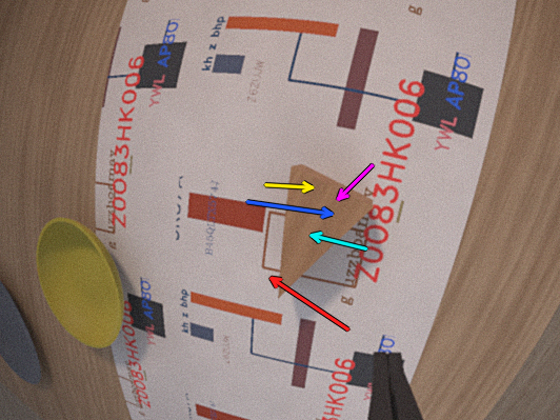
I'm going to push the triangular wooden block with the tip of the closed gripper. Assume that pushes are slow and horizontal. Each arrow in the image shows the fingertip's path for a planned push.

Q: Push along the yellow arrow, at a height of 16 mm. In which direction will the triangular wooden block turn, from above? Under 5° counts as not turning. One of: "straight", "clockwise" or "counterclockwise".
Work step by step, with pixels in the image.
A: The push goes from (265, 184) to (312, 187).
In the image, it goes mostly right.
The center of mass is at (315, 220).
The push's line passes above the center of mass.
Pushing right, above the center of mass, turns it clockwise.
Answer: clockwise
